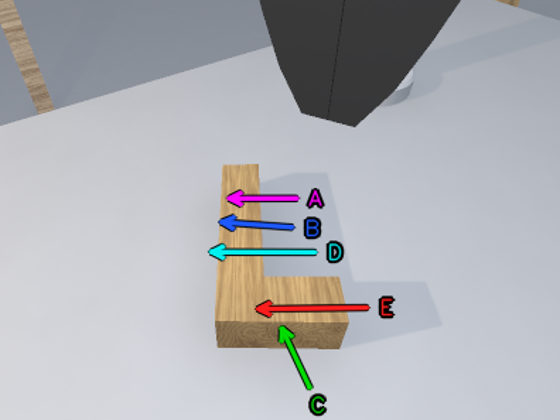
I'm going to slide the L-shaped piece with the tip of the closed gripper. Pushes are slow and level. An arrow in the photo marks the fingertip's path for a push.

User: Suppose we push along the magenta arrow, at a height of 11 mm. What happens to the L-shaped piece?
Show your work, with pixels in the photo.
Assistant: The push goes from [296, 198] to [229, 198].
In the photo, it goes mostly left.
The center of mass is at [254, 259].
The push's line passes above the center of mass.
Pushing left, above the center of mass, turns it counterclockwise.
Answer: It slides, and turns counterclockwise by about 25° (seen from above).
